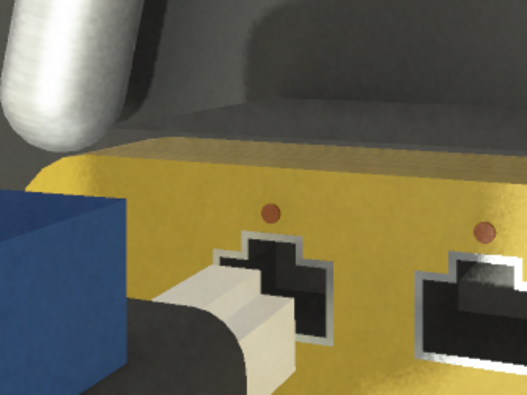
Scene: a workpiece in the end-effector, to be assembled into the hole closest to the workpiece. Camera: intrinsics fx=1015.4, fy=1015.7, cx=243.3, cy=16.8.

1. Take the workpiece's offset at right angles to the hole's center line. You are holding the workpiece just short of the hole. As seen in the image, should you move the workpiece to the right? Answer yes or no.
No
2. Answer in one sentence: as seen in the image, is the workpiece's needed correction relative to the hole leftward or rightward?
Its needed correction is leftward.
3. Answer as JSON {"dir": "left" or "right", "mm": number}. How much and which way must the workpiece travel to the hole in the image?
{"dir": "left", "mm": 0.9}
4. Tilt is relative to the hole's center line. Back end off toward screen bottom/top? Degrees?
Toward screen bottom, 3°
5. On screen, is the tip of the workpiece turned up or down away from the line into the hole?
up
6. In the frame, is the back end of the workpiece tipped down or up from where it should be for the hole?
down
